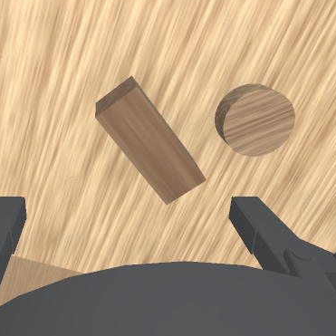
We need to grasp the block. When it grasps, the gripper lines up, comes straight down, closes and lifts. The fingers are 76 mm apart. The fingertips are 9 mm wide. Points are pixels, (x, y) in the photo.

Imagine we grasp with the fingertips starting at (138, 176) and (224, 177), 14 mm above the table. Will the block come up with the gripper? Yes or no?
No
